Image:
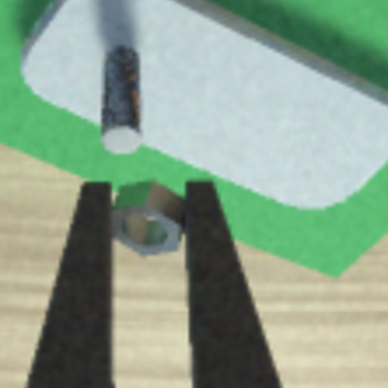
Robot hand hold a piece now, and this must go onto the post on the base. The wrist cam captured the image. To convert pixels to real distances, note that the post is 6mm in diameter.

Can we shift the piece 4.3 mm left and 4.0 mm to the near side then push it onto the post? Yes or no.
No. Tilt the piece's rear end 15° right, pivoting on its leading end. Then make that move, and slide it straight on.

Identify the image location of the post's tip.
(121, 140)

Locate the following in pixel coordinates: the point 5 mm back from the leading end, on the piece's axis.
(144, 230)

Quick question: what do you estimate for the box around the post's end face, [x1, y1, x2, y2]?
[101, 126, 141, 155]

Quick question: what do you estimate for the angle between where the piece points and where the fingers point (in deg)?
16

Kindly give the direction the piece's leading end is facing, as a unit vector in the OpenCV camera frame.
[0.23, -0.52, 0.82]

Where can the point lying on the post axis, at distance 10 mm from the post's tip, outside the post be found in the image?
(121, 191)

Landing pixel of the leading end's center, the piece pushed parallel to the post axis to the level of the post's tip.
(152, 160)
